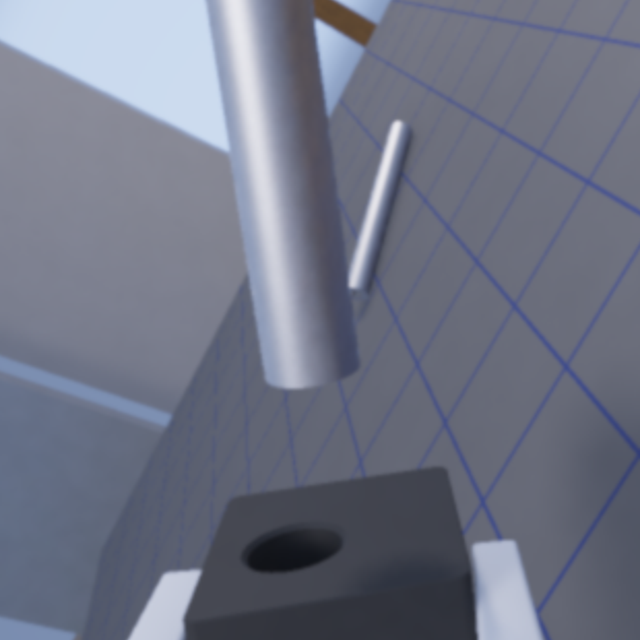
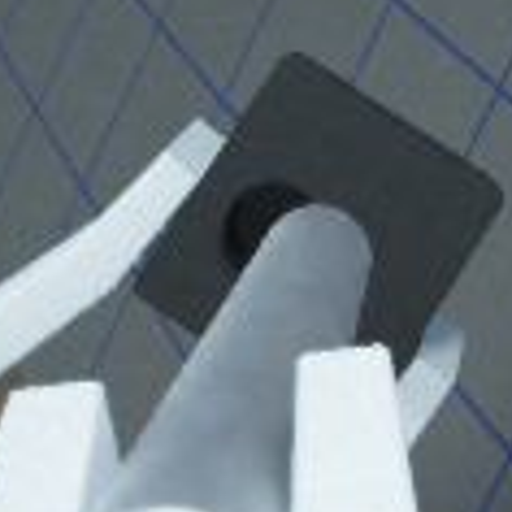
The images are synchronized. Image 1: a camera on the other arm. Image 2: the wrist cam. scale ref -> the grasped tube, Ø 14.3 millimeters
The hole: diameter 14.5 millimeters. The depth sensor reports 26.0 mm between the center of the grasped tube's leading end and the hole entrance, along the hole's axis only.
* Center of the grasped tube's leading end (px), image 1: (313, 371)
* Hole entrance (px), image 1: (294, 545)
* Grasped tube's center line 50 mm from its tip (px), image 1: (263, 30)
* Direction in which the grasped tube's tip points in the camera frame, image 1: [0.09, 0.97, 0.24]
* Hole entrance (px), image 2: (273, 237)
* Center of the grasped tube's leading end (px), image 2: (316, 260)
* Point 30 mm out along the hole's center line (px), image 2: (258, 262)
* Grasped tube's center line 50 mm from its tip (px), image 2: (279, 346)
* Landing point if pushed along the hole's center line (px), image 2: (323, 238)
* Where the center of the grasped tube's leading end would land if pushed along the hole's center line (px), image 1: (336, 528)

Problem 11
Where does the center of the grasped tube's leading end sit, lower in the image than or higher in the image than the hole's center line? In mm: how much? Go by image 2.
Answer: Lower, 0.2 mm

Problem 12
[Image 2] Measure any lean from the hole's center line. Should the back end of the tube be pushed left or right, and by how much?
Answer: Right, 1.8°

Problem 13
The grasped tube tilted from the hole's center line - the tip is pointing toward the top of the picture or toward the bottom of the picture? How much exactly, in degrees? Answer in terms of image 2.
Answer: Up, 3.1°

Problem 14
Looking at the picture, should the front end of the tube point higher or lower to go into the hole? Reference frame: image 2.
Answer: lower

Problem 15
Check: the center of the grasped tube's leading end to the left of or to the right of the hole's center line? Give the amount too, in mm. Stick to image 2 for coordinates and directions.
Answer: Right, 7.2 mm
